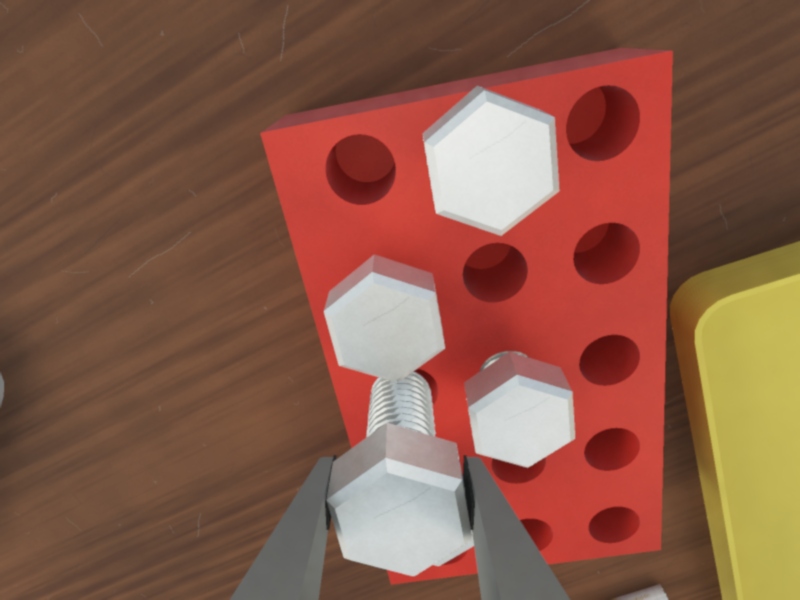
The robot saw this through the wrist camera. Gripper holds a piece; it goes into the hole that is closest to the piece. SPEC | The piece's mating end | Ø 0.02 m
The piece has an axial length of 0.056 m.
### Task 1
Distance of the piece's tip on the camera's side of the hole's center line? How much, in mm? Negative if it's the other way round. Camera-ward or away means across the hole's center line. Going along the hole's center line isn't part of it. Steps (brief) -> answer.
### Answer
Tip at (400, 394), hole at (409, 392)
Gap along the axis ≈ 14.4 mm
Pushed straight in, it lands at (400, 369)
Its miss has a component of 22.6 px closer to the camera
Scale that way ≈ 2.39 px/mm
Offset = 22.6 / 2.39 = 9.5 mm
Answer: 9.5
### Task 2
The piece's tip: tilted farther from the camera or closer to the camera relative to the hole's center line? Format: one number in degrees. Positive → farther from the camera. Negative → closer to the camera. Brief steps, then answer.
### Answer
If it were straight, the piece would be seen about 35° from end-on
It's seen about 32° from end-on
Its tail end leans 35 - 32 = 3° closer to the camera, so its tip points farther from the camera
Answer: 3
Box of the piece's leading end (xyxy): [373, 369, 428, 417]
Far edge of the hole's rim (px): (409, 415)
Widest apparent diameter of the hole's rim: 58 px
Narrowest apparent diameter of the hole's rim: 48 px
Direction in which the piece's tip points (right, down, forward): [0.00, -0.38, 0.92]
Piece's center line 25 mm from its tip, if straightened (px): (401, 446)
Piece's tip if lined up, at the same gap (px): (410, 417)
